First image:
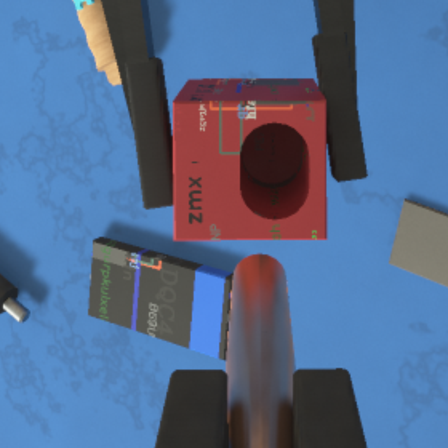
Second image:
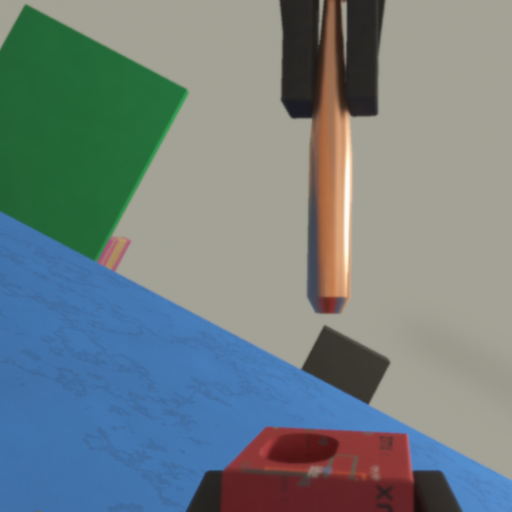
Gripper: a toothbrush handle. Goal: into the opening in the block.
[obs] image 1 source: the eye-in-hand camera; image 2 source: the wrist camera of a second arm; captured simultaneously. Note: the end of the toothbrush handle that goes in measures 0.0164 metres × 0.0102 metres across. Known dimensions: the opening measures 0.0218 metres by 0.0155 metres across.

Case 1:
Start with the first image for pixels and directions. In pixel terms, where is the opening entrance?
(274, 171)

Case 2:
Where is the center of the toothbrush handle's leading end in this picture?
(259, 289)

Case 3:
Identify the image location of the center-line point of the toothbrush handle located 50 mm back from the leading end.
(261, 423)

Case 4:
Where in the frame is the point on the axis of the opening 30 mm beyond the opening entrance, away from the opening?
(277, 205)

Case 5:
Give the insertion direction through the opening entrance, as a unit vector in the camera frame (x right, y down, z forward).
[0.00, -0.03, 1.00]

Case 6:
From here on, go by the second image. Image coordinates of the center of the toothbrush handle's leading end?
(329, 313)

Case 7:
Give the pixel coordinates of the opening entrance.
(300, 447)

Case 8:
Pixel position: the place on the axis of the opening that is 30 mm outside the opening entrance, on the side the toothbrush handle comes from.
(303, 302)

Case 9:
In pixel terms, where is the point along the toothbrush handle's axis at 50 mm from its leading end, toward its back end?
(331, 117)

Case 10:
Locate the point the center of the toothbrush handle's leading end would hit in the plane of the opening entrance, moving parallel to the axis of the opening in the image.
(327, 427)

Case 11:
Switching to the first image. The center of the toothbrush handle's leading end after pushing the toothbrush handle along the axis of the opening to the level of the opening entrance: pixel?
(259, 246)

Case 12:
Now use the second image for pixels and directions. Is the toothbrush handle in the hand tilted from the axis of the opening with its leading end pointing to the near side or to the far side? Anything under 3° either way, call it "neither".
neither

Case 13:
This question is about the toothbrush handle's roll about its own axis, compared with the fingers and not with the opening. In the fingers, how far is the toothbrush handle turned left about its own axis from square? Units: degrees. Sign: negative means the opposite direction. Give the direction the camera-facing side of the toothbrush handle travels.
0

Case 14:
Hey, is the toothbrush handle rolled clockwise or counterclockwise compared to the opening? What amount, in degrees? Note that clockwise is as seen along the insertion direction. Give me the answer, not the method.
0°

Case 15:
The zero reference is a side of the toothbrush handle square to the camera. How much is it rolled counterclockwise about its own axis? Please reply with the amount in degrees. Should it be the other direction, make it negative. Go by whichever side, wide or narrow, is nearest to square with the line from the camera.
-7

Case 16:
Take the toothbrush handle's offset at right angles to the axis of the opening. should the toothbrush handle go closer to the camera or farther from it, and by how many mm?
closer to the camera, 16.1 mm
